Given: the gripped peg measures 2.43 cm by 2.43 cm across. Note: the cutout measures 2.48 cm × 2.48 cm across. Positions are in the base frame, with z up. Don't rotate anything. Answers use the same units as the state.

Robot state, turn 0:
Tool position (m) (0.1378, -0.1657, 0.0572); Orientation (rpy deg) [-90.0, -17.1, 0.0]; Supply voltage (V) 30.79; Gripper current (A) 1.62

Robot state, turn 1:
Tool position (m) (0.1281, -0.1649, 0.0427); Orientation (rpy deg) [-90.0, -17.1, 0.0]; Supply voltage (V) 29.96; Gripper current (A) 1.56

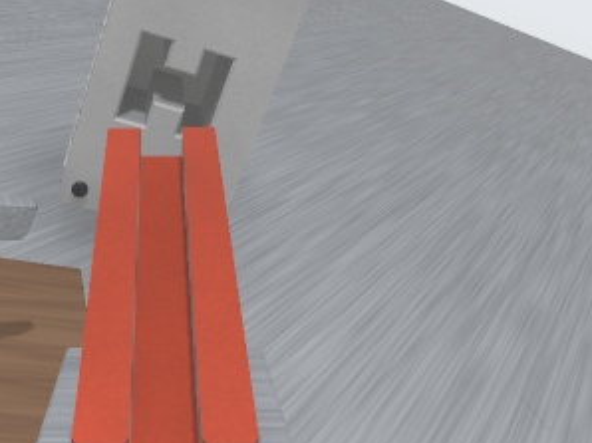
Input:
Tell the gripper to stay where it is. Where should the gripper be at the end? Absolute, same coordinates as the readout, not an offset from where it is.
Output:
(0.1281, -0.1649, 0.0427)
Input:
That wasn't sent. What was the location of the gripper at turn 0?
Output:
(0.1378, -0.1657, 0.0572)
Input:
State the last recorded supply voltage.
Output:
29.96 V
